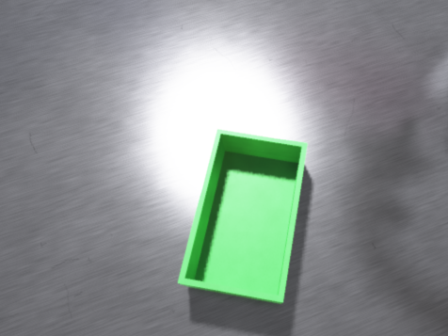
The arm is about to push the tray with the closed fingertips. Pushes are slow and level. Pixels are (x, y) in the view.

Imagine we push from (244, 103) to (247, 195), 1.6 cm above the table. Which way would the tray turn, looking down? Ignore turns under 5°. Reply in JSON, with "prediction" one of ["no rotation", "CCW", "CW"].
{"prediction": "no rotation"}
